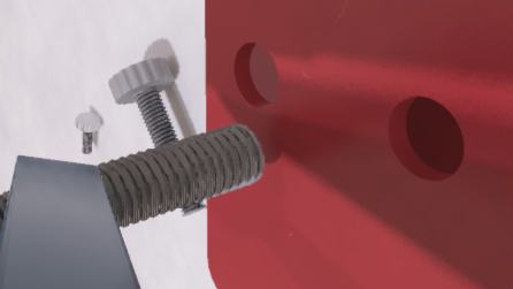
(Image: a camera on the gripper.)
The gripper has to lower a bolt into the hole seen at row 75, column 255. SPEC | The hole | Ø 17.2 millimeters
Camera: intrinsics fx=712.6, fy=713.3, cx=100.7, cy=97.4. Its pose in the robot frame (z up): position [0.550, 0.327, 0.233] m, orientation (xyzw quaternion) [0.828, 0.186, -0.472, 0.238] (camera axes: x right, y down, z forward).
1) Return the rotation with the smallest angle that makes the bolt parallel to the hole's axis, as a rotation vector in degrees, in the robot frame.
[0, 0, 0]
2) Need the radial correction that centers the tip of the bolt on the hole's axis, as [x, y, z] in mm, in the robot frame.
[-9.7, 15.6, 0.0]
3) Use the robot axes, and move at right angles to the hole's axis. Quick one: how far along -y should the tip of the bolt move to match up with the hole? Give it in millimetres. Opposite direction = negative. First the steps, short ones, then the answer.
Move toward the bottom of the picture ≈ -17.9 mm, along [0.70, -0.71, 0.00]
Move to the far side ≈ -4.1 mm, along [-0.71, -0.70, 0.00]
y: -17.9 × -0.71 + -4.1 × -0.7 = 15.6 mm
Answer: -15.6
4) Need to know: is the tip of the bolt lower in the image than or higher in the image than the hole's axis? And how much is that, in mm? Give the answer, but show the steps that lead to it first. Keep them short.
Tip at (245, 152), hole at (255, 75)
Gap along the axis ≈ 7.2 mm
Pushed straight in, it lands at (267, 145)
Its miss has a component of 70.4 px toward the bottom of the picture
Scale that way ≈ 3.93 px/mm
Offset = 70.4 / 3.93 = 17.9 mm
Answer: Lower, 17.9 mm
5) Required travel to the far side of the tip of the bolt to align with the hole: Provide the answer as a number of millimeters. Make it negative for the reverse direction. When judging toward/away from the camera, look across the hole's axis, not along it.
-4.1
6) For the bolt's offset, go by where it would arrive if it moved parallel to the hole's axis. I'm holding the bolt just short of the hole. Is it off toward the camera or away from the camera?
It's off away from the camera.
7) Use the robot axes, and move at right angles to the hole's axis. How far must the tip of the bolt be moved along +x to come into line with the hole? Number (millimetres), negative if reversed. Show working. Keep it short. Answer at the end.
Move toward the bottom of the picture ≈ -17.9 mm, along [0.70, -0.71, 0.00]
Move to the far side ≈ -4.1 mm, along [-0.71, -0.70, 0.00]
x: -17.9 × 0.7 + -4.1 × -0.71 = -9.6 mm
Answer: -9.6
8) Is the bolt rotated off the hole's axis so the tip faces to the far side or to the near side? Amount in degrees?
0 deg
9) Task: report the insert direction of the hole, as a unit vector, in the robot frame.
[0.00, 0.00, -1.00]
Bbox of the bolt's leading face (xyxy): [227, 125, 264, 180]
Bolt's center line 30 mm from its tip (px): (145, 184)
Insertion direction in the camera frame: [0.87, -0.22, 0.44]
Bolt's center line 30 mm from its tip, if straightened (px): (145, 185)
